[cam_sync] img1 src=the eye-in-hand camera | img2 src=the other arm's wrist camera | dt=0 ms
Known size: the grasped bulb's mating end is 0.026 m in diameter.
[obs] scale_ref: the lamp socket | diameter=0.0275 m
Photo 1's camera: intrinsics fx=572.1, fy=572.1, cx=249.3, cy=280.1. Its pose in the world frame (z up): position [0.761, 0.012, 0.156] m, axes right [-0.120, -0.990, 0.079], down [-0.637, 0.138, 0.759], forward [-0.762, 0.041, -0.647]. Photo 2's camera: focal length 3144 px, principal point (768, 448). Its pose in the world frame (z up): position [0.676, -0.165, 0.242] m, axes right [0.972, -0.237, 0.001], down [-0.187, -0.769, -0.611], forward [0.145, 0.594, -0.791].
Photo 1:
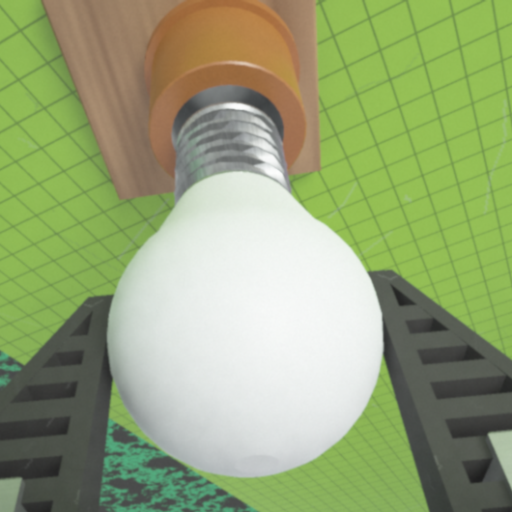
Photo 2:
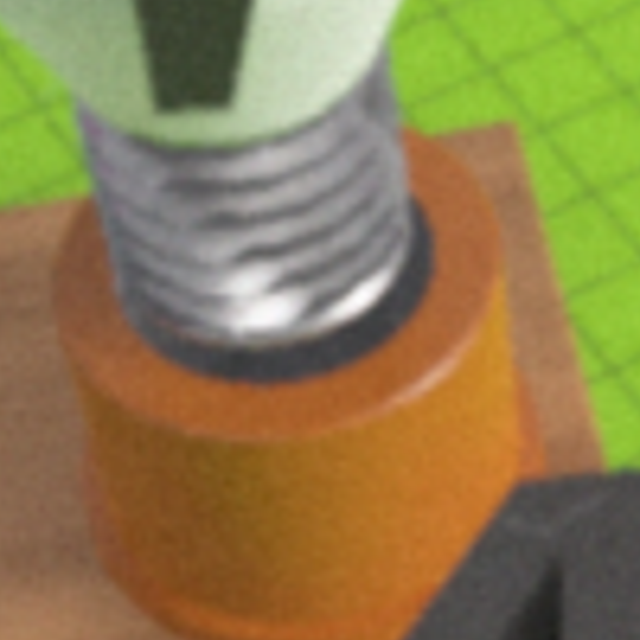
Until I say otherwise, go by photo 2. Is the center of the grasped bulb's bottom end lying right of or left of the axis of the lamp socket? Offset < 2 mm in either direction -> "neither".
neither
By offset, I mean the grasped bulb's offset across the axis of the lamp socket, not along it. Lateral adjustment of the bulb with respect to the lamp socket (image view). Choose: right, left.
Right
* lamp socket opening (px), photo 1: (228, 136)
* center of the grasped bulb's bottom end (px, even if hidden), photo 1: (228, 145)
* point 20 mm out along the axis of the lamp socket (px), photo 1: (233, 189)
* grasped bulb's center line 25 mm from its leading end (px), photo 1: (234, 217)
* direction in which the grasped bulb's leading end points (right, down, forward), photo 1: [-0.08, -0.76, 0.64]
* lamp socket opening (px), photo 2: (276, 261)
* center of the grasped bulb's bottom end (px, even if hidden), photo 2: (263, 239)
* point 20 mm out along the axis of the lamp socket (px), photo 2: (245, 99)
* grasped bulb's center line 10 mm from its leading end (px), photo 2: (247, 159)
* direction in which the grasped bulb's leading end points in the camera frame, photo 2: [0.00, 0.61, 0.79]
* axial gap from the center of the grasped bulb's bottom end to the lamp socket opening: 0.0028 m
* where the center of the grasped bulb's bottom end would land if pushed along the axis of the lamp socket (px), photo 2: (267, 261)
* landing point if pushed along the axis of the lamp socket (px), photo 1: (227, 138)
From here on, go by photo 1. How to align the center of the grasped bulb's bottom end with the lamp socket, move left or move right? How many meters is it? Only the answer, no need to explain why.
0.0001 m right
